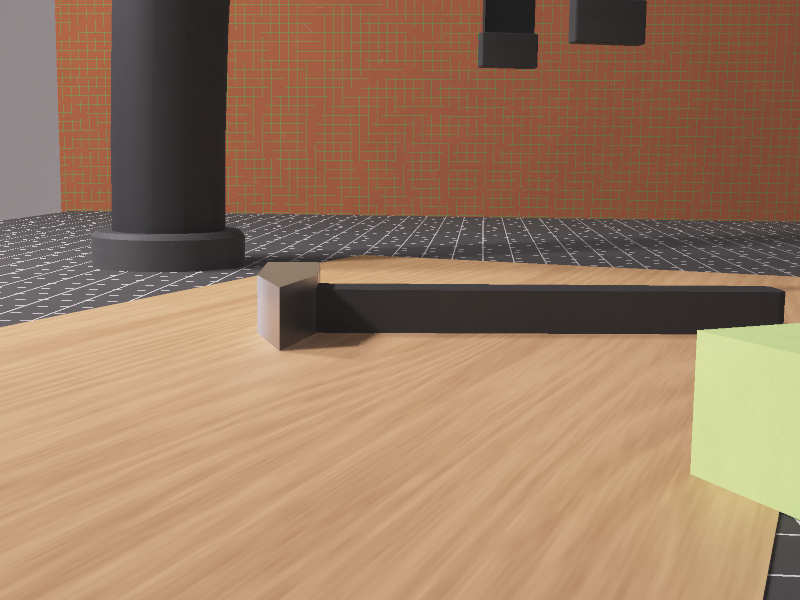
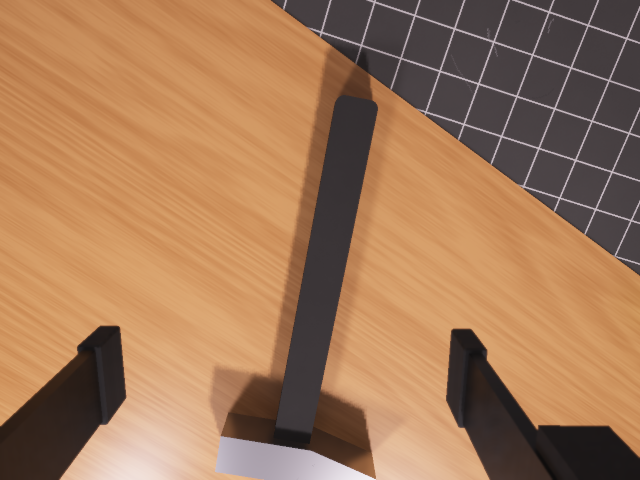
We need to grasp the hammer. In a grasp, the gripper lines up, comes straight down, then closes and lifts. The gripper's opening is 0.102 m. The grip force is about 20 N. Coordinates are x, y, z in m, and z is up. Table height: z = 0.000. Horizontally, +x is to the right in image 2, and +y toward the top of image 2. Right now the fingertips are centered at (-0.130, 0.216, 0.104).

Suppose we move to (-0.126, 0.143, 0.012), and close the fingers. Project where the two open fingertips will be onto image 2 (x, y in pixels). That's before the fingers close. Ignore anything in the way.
(212, 407) and (403, 409)

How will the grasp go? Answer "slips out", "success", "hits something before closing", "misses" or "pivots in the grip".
success

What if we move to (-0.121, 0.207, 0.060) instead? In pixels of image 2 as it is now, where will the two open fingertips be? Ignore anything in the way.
(190, 332) and (440, 334)

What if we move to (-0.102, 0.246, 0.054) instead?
(237, 235) and (490, 237)

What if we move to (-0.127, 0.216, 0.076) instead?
(161, 327) and (436, 329)

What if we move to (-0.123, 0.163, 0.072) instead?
(183, 446) and (436, 448)
